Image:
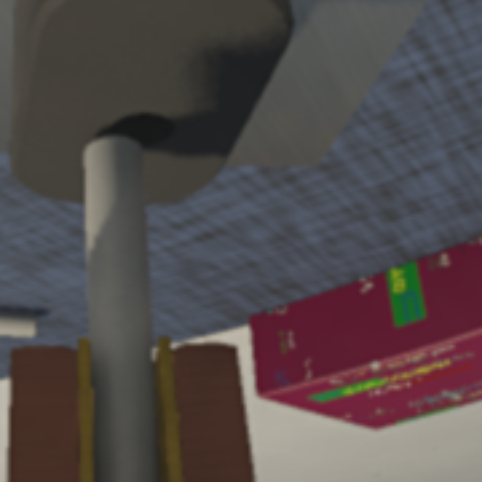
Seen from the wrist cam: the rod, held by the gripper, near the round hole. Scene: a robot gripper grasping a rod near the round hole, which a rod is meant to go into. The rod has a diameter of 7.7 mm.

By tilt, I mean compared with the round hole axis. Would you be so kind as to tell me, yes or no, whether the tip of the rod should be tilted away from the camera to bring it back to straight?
No

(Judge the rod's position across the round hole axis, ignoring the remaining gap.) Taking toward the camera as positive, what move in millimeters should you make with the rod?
1.3 mm

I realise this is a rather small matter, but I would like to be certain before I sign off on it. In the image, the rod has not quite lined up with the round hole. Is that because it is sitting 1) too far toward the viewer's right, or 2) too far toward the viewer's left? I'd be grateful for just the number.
2

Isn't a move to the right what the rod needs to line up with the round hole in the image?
Yes

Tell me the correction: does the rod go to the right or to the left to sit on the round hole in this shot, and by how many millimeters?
To the right, 4.0 millimeters
